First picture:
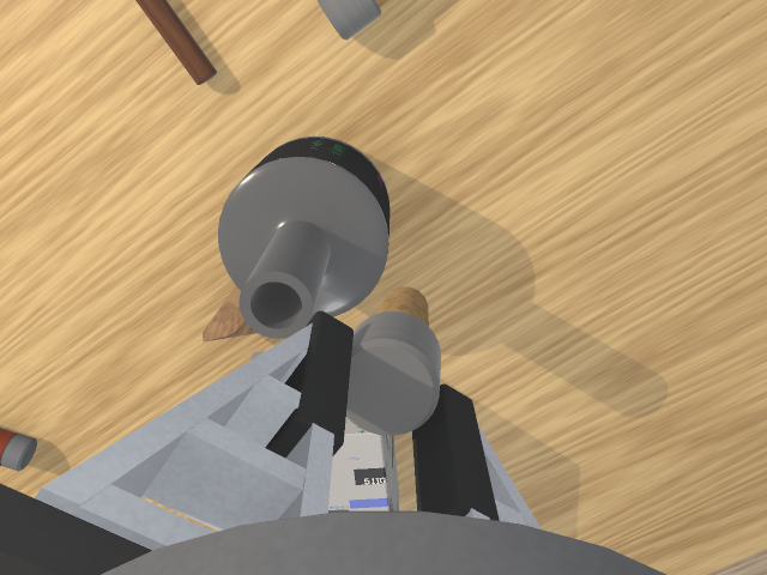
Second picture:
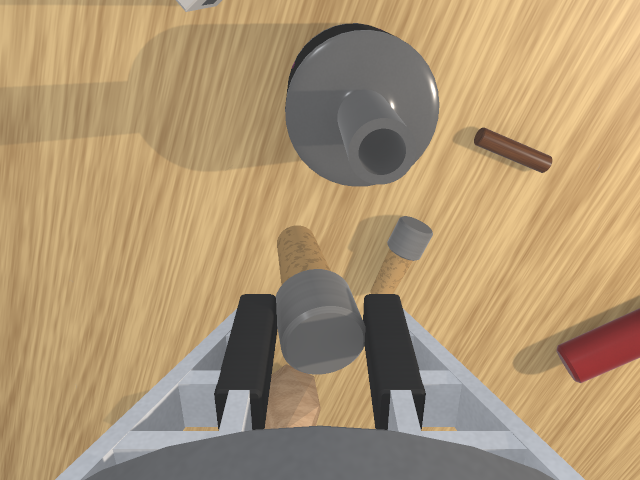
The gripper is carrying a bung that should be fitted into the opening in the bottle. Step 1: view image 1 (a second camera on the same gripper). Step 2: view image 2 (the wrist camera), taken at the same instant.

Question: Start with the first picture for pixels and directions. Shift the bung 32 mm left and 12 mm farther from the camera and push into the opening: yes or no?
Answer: No. Tilt the bung's tail end 7° right and 5° farther from the camera, pivoting on its tip. Then make that move, and slide it straight in.
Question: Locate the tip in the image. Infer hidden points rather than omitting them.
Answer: (405, 308)
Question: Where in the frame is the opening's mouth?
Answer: (276, 305)
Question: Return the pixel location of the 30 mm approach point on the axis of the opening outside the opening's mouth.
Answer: (251, 363)
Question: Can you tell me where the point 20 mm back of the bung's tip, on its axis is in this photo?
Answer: (398, 338)
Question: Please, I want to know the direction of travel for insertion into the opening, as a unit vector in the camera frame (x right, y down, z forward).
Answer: [0.02, -0.40, 0.92]
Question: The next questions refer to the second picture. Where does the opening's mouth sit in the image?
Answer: (382, 152)
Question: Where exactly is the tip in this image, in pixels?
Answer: (296, 242)
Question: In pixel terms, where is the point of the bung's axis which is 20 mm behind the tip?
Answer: (306, 280)
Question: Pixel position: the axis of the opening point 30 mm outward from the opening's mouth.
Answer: (401, 189)
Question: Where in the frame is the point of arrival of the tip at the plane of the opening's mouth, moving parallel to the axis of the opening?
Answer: (296, 226)
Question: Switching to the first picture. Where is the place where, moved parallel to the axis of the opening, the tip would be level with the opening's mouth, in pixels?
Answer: (404, 290)
